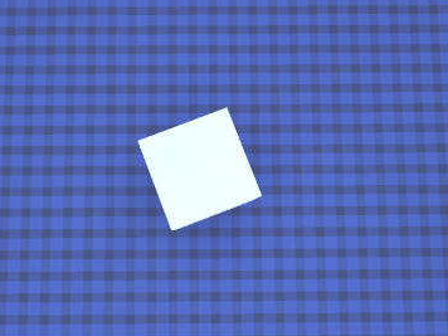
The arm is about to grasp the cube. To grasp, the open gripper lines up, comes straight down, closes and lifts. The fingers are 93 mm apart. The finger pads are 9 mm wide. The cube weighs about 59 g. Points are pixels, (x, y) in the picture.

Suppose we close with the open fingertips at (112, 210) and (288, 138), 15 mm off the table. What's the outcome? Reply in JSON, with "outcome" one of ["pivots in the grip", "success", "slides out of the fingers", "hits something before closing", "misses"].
{"outcome": "success"}
